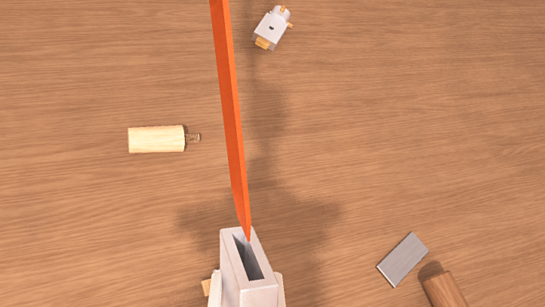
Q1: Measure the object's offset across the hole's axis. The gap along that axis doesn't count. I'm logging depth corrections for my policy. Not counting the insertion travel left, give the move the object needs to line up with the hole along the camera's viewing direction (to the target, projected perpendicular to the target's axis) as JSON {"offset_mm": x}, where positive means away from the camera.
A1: {"offset_mm": 2}
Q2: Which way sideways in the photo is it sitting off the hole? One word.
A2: left
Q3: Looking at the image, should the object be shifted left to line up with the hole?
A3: No
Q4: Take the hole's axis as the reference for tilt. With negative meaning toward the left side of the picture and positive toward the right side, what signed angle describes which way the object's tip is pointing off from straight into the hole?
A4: +6°
